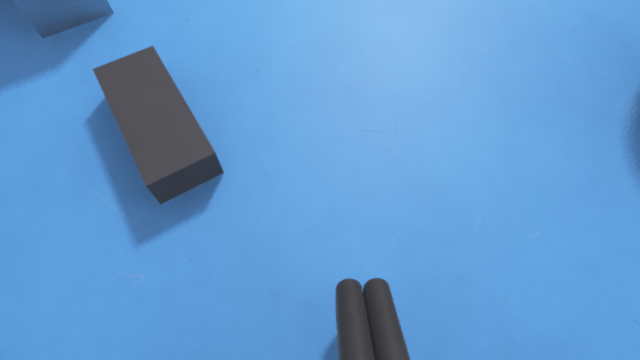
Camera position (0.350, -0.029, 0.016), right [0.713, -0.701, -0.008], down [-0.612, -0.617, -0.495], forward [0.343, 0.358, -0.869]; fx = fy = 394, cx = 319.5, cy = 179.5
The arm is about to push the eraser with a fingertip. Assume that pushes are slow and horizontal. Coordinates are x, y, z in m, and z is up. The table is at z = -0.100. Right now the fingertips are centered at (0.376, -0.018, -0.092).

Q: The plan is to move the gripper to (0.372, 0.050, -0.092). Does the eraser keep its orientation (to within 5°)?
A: Yes.

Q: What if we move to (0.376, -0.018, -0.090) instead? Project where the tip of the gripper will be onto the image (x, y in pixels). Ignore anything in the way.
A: (362, 295)

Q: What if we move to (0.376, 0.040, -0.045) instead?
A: (183, 55)
